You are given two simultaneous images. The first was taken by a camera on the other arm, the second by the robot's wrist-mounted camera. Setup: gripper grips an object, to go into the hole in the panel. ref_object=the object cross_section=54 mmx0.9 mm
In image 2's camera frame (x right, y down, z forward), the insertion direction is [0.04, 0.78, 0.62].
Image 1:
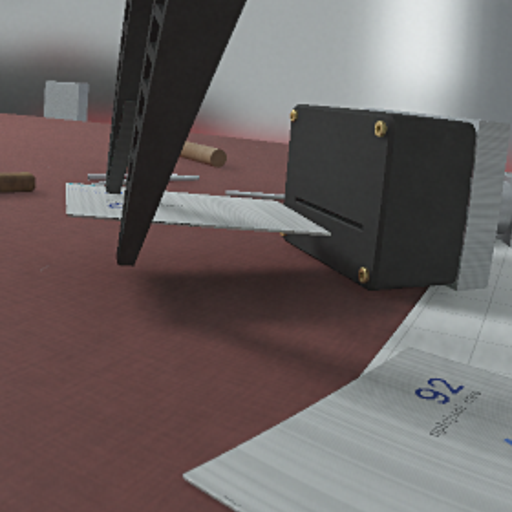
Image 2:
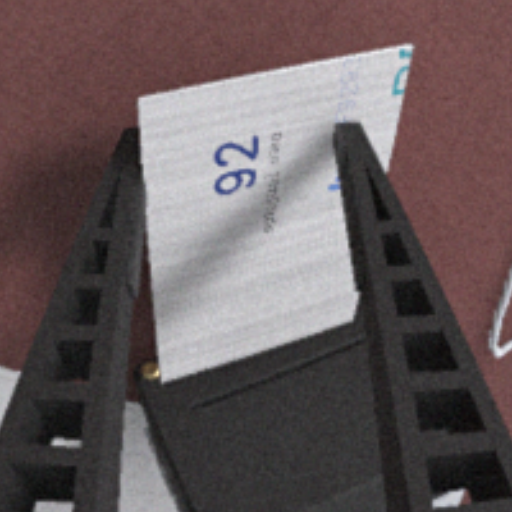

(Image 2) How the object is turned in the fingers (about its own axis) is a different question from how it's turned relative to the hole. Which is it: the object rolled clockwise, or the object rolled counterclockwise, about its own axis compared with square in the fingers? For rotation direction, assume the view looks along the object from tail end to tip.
Counterclockwise
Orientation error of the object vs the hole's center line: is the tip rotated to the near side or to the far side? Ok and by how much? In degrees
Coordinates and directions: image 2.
1 degree to the far side
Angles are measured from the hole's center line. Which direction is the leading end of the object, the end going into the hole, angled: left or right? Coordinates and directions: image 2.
left
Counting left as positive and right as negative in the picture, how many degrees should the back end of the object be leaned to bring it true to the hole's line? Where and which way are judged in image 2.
5°
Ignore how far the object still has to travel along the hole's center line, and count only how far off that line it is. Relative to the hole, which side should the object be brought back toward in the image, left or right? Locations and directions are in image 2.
Right
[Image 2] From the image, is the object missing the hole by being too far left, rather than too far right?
Yes
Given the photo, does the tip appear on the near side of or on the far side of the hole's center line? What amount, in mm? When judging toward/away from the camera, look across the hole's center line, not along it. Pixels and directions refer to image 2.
2.3 mm to the near side
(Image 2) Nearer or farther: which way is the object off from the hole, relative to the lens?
Nearer
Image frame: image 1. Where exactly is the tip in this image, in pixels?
(301, 216)
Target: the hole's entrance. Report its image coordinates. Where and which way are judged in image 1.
(325, 212)
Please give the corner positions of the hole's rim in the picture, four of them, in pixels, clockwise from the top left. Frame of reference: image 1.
(297, 198), (360, 225), (360, 229), (296, 201)
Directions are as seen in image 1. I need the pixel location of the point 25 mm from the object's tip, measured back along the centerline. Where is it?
(237, 211)
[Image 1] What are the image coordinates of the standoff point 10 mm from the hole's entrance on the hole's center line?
(303, 212)
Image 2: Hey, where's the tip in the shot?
(260, 350)
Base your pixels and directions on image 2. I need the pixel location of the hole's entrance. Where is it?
(283, 372)
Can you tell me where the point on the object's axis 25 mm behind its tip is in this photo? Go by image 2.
(266, 289)
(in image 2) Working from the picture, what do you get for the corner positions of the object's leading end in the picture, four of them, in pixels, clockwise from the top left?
(165, 378), (346, 319), (348, 322), (167, 381)
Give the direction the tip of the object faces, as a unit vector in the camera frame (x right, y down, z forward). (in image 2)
[-0.05, 0.77, 0.64]
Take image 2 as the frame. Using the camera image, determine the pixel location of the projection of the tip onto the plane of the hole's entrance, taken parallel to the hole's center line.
(262, 379)
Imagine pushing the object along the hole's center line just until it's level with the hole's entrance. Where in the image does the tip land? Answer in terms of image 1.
(333, 216)
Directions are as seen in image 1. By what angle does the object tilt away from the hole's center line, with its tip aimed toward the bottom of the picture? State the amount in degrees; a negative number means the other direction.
4
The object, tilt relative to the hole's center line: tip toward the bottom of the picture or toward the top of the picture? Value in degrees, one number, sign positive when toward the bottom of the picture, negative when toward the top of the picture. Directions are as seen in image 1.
4
